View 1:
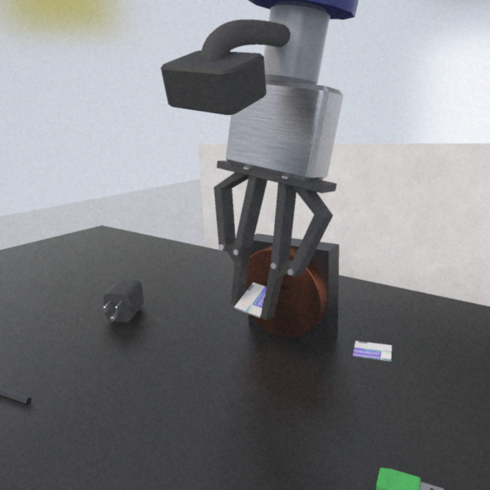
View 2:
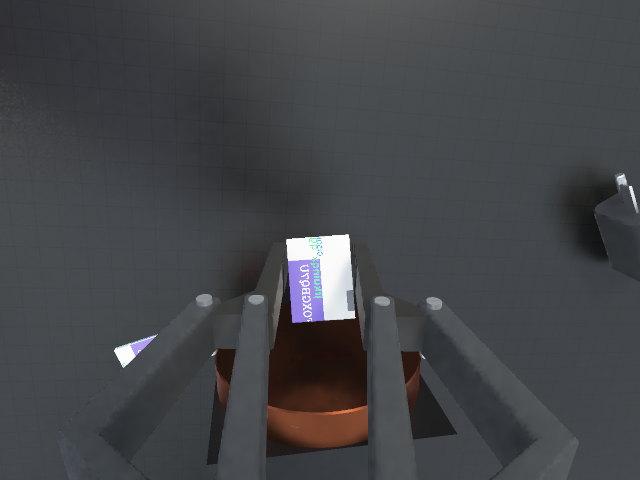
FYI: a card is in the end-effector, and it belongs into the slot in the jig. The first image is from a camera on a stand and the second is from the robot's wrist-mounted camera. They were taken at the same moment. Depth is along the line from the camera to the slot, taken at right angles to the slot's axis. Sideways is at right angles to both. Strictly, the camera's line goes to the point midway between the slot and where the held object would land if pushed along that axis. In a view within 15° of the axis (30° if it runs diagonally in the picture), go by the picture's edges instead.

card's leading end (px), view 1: (265, 287)
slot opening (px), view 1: (276, 285)
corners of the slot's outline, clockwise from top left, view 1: (264, 281), (289, 286), (289, 290), (264, 285)
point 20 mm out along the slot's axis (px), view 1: (264, 293)
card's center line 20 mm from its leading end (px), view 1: (254, 302)
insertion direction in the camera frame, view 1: [0.57, -0.26, 0.78]
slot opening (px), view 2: (321, 355)
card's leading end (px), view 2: (323, 320)
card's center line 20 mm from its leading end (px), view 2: (319, 268)
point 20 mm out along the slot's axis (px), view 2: (321, 311)
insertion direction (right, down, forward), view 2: [0.00, 0.95, 0.31]
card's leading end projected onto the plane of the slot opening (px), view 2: (323, 363)
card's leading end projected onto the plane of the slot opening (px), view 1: (276, 280)

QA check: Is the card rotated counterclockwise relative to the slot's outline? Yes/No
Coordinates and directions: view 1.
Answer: No

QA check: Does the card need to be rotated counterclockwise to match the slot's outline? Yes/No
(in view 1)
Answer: Yes

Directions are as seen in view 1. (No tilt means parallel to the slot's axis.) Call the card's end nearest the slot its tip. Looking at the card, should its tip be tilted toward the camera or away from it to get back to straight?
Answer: away

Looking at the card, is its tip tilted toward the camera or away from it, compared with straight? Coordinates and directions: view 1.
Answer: toward

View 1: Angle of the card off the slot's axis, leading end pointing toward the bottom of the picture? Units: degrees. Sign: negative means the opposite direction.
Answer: -17.0

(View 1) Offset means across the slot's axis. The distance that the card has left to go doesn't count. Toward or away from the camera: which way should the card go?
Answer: Away from the camera
